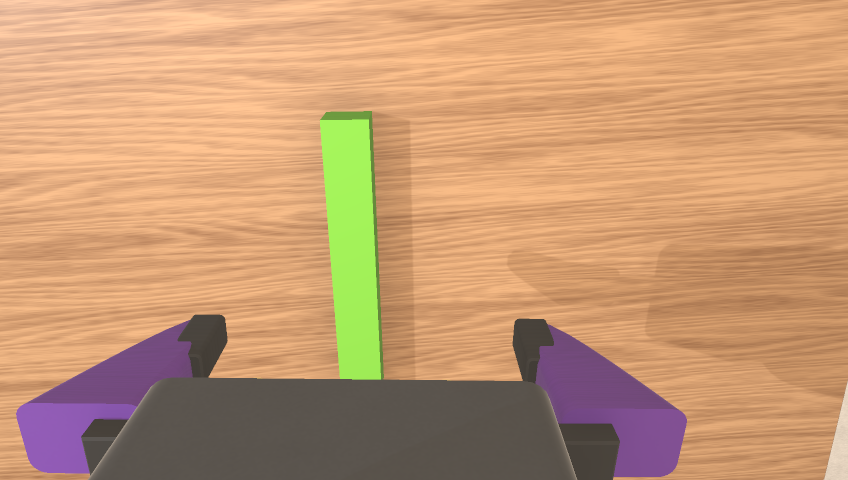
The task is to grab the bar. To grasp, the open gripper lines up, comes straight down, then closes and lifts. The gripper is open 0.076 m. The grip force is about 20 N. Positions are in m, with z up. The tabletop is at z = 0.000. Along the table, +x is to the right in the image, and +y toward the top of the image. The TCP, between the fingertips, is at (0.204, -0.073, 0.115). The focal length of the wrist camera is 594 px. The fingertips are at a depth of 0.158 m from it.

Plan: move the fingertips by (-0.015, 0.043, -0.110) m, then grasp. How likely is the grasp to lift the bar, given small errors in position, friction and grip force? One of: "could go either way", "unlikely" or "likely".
could go either way
